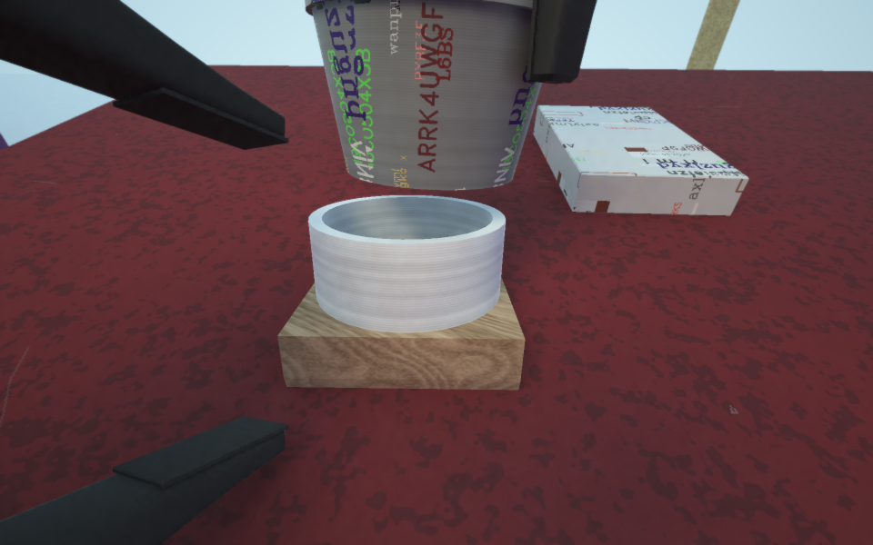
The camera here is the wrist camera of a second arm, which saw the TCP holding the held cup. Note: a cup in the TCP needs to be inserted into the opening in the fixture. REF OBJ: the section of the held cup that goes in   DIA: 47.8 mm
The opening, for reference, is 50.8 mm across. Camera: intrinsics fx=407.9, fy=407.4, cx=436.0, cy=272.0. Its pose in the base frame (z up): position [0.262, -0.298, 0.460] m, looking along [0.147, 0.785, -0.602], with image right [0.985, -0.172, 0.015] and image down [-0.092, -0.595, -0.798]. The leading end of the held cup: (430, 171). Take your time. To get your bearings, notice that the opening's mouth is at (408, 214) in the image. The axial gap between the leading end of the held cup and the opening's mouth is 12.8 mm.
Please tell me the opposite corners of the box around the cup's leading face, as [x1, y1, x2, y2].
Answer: [347, 158, 512, 190]
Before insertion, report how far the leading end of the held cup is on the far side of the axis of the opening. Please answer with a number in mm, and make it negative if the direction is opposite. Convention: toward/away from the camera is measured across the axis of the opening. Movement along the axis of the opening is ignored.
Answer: 0.4
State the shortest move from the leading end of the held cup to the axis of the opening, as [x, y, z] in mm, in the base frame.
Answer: [-6.6, 0.5, 0.2]
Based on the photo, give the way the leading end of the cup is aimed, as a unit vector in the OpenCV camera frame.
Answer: [-0.05, 0.91, 0.41]
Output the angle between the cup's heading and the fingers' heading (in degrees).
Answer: 3 deg
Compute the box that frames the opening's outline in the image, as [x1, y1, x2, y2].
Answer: [322, 197, 492, 239]
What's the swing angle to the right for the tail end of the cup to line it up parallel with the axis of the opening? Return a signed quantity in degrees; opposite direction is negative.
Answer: -2
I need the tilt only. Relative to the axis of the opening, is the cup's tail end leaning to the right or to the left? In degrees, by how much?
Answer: right, 2 deg
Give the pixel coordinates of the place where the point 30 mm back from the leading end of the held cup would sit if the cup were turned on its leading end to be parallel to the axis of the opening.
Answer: (431, 55)
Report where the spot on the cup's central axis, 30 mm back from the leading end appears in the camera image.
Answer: (435, 55)
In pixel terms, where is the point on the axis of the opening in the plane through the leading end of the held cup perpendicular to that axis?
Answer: (408, 171)
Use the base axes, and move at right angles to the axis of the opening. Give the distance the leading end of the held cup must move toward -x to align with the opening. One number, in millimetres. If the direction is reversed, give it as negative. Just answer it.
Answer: 6.6
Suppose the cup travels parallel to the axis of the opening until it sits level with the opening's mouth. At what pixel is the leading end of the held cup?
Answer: (430, 214)
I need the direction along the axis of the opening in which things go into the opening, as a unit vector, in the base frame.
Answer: [-0.05, -0.25, -0.97]
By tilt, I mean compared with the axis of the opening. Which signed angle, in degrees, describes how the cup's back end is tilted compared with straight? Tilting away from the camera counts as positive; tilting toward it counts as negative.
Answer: -2°
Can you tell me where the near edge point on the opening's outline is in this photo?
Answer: (405, 239)
